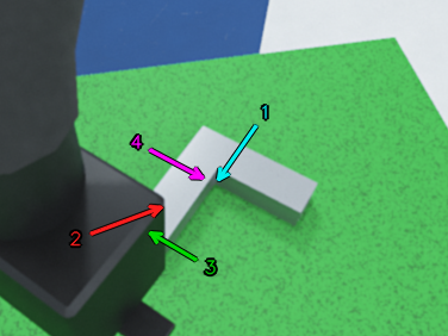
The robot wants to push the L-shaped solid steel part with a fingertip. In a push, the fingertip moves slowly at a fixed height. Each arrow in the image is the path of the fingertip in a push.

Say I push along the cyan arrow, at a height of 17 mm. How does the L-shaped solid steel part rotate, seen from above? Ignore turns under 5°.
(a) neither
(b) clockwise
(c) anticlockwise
a

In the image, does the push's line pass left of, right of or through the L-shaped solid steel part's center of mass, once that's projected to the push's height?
Through it

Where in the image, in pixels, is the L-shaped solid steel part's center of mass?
(216, 186)

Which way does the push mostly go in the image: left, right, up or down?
down

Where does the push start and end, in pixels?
From (255, 126) to (218, 179)
